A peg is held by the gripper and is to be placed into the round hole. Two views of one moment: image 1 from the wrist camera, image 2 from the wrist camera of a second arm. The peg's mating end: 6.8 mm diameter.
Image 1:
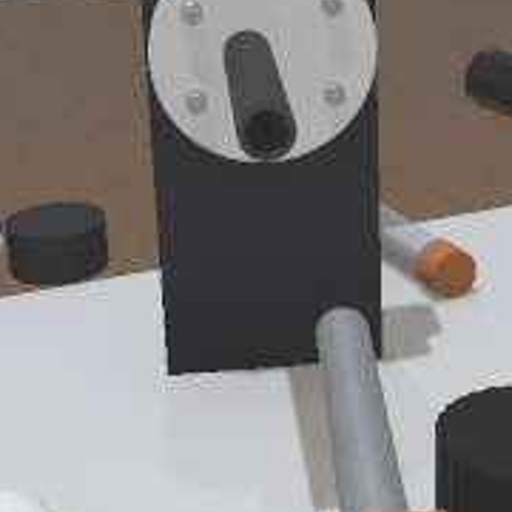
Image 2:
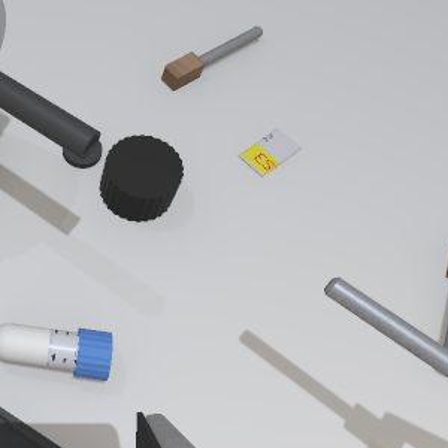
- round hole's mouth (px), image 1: (267, 132)
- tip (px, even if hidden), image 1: (341, 328)
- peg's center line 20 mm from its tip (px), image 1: (355, 405)
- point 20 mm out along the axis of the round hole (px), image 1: (275, 165)
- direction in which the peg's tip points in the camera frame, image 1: [-0.04, -0.27, 0.96]
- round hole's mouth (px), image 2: (91, 146)
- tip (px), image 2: (329, 283)
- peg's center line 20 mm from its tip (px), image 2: (391, 325)
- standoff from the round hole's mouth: 88 mm
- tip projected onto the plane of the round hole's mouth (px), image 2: (96, 140)
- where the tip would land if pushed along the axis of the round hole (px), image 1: (283, 131)
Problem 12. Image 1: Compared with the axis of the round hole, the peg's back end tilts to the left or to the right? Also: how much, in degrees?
3° left
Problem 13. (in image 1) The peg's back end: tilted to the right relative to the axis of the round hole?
no
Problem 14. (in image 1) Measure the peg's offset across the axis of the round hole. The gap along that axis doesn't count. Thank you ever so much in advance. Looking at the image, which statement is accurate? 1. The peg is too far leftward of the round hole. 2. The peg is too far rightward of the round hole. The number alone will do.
2
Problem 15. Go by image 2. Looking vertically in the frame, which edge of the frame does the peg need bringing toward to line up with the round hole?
The bottom edge
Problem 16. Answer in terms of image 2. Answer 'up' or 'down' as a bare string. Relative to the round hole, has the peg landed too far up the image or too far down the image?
up
